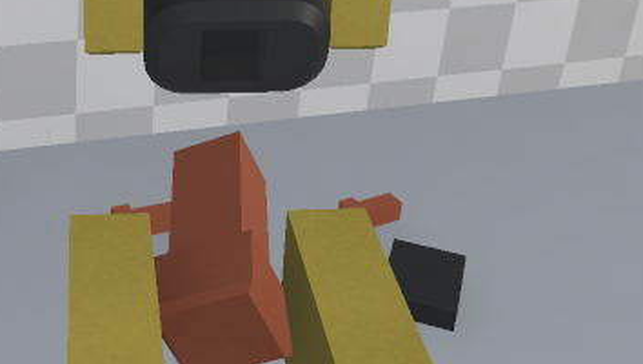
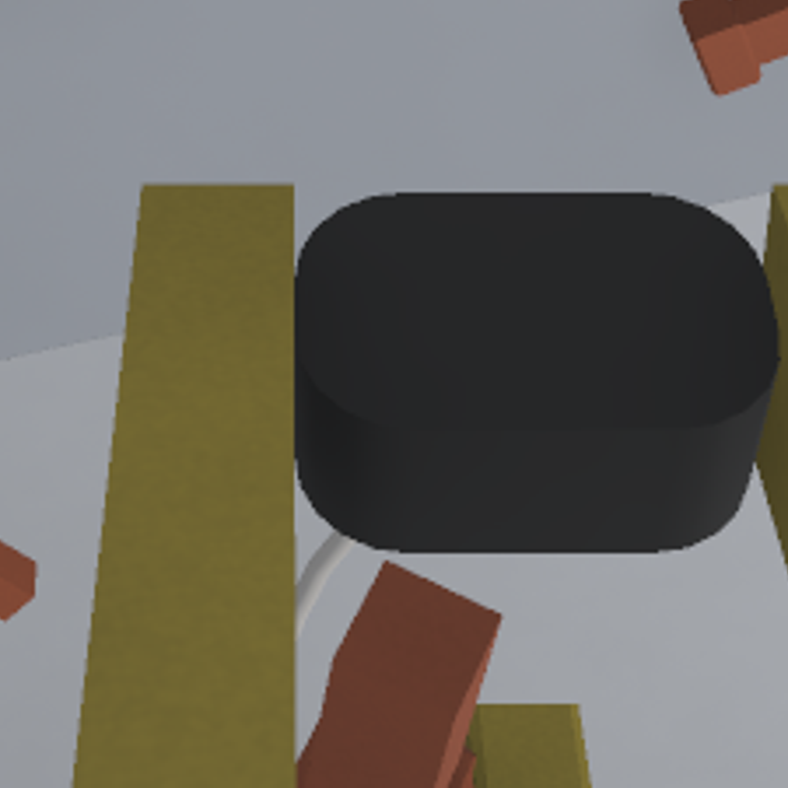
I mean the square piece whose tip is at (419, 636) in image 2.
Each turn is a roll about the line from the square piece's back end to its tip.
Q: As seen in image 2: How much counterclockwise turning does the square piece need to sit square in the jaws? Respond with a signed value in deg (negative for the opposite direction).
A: +26
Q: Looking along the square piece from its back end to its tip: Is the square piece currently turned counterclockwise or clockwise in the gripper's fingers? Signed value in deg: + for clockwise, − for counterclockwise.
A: -26
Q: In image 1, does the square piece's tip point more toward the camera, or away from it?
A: Away
